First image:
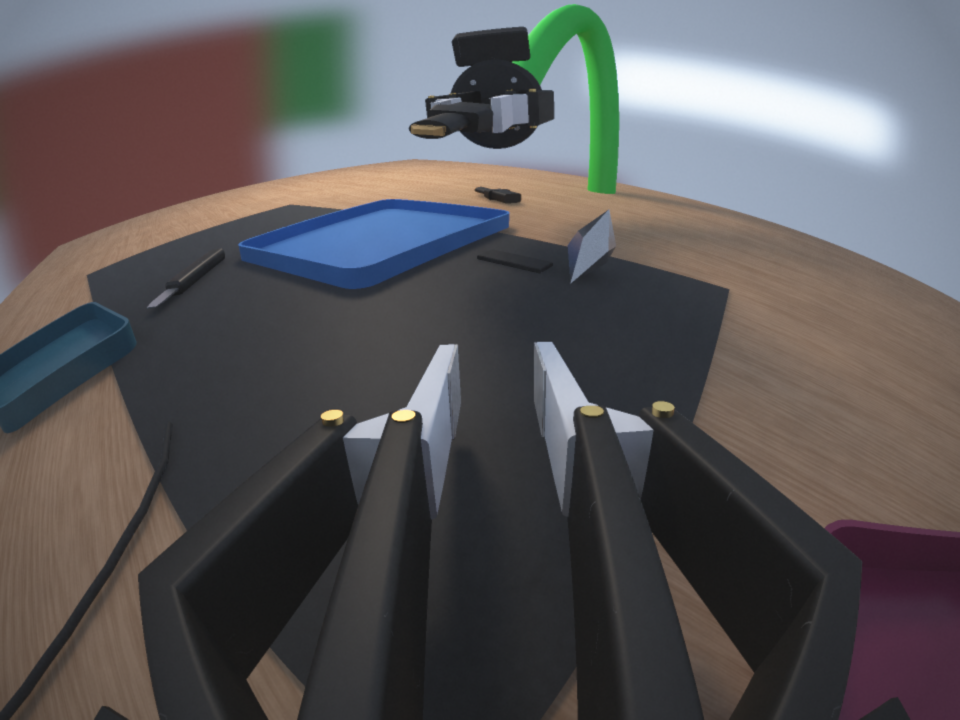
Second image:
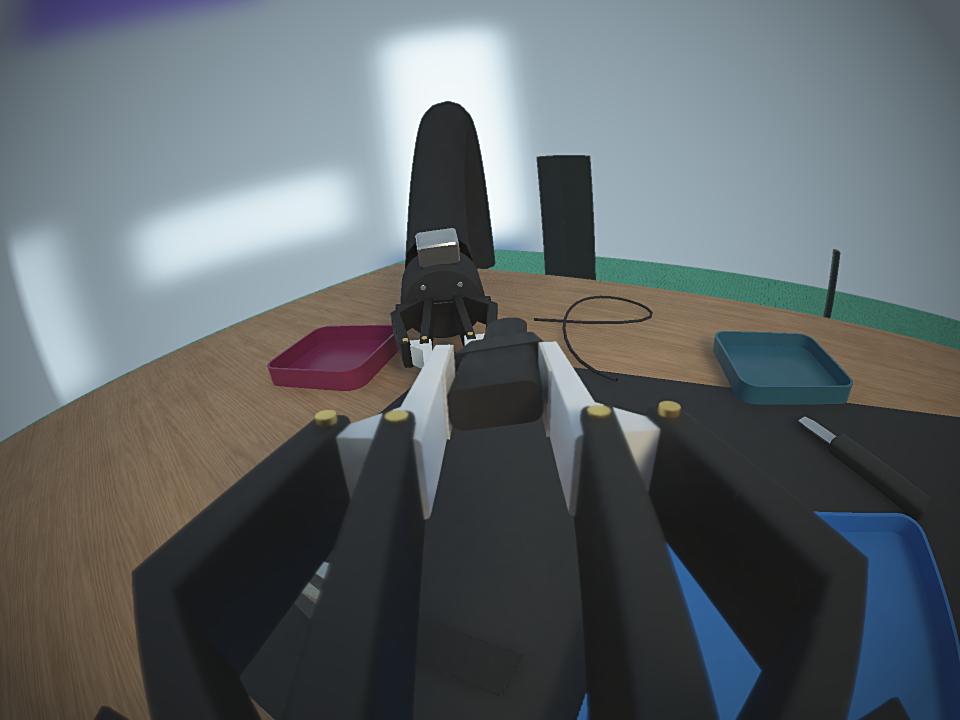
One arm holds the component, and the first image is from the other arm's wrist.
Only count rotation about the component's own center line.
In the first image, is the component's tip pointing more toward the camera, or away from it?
Toward
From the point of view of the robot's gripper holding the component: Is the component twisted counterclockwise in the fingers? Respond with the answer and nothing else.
Yes
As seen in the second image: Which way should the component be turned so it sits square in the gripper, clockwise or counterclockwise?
Clockwise
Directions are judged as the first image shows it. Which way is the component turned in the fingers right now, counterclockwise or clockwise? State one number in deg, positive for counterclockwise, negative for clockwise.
-8.8
